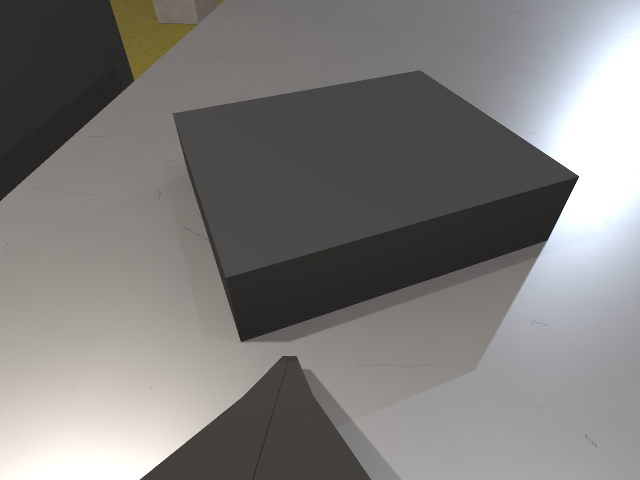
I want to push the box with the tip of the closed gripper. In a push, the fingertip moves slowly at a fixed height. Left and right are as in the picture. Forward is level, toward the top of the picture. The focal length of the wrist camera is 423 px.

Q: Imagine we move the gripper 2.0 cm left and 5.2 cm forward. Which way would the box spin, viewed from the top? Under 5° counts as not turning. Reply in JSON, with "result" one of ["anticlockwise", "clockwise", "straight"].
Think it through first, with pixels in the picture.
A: The push goes from (290, 369) to (253, 269).
In the picture, it goes mostly up.
The center of mass is at (351, 173). Projected to the push's height, it's at (350, 196).
The push's line passes left of the center of mass.
Pushing up, left of the center of mass, turns it clockwise.
Answer: {"result": "clockwise"}
